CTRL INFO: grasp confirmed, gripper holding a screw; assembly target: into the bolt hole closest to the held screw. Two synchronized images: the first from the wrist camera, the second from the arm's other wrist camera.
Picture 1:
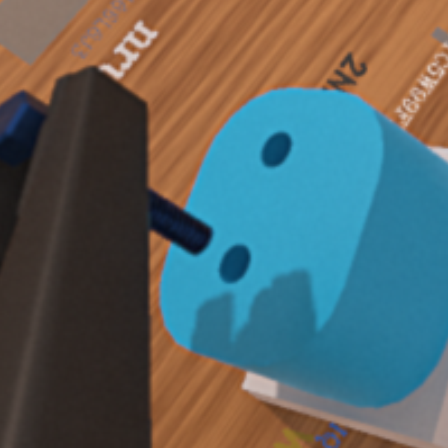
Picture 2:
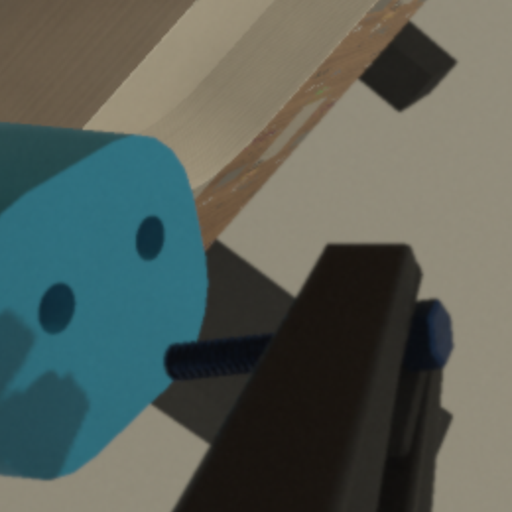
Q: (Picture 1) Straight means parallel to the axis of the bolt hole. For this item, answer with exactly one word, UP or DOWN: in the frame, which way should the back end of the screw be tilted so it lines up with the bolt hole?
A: DOWN

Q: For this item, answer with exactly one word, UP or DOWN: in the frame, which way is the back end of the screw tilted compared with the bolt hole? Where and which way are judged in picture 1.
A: UP

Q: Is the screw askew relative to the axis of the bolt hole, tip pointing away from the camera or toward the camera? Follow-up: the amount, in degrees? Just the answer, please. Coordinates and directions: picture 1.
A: Toward, 10°

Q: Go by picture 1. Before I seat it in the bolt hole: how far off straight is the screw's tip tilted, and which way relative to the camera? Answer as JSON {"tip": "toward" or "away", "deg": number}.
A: {"tip": "toward", "deg": 10}

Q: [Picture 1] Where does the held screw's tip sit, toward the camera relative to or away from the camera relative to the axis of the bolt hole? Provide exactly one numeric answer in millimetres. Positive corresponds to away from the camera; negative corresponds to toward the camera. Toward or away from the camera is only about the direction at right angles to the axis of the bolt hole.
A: -5.0

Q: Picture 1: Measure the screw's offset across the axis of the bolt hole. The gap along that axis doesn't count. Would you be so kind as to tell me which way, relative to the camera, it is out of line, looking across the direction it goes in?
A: Toward the camera
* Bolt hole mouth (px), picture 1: [234, 263]
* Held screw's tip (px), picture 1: [202, 241]
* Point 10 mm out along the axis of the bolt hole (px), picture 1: [178, 238]
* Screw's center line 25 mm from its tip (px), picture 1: [21, 129]
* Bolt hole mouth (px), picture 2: [57, 308]
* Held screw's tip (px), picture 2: [173, 362]
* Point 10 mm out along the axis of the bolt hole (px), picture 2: [155, 318]
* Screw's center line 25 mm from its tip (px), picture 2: [420, 335]
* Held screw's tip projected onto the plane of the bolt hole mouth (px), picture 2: [68, 351]
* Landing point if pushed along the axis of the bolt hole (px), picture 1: [263, 269]
